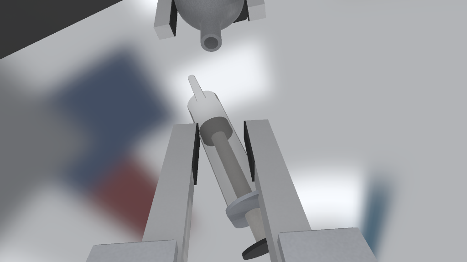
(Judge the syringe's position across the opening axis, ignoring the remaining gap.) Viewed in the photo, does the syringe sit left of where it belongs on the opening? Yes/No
Yes
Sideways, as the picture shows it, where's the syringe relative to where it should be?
Too far left
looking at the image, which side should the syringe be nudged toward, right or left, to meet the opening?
right
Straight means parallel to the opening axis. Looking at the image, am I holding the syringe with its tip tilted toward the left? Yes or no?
Yes
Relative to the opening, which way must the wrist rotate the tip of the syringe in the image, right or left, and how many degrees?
Right, 17 degrees
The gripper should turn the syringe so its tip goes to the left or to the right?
So the tip goes to the right.
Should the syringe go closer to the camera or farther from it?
Closer
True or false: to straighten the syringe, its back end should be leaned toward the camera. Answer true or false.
false
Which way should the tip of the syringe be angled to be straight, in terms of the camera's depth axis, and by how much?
Toward the camera, 4°
